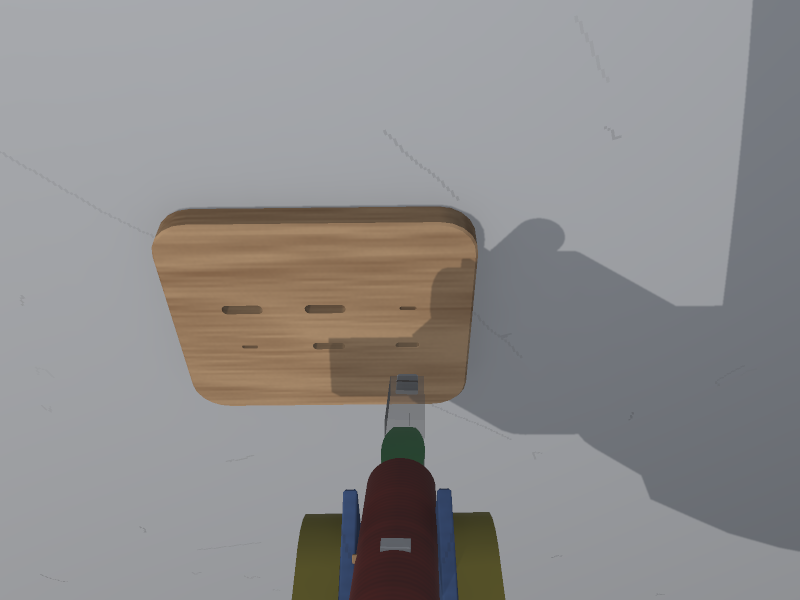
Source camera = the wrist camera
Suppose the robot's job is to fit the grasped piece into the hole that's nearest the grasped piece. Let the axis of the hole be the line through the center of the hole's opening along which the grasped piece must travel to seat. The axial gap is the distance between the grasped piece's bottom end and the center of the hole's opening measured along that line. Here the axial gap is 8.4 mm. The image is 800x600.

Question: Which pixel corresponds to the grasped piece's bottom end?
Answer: (407, 375)
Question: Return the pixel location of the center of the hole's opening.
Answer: (407, 345)
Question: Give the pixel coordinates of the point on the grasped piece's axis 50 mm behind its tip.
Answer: (398, 530)
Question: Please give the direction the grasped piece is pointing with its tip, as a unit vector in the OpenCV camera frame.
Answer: [0.04, -0.23, 0.97]
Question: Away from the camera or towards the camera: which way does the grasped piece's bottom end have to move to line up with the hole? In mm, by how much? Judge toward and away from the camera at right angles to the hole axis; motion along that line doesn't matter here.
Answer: Away, 1.0 mm
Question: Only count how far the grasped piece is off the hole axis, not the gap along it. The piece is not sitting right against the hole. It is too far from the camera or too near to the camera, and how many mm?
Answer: Too near to the camera, by 1.0 mm.
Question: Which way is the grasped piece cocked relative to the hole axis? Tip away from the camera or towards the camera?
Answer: Away
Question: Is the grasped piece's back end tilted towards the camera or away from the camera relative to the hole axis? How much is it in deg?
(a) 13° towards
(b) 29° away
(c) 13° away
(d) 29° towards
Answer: d
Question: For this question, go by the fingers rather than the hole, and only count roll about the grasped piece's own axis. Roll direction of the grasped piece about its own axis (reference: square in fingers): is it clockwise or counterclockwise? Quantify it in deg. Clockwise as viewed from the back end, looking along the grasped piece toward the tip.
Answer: Clockwise, 1°
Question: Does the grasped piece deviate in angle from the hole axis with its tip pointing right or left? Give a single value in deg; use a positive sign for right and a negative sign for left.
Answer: 2
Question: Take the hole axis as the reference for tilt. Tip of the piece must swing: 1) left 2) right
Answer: 1
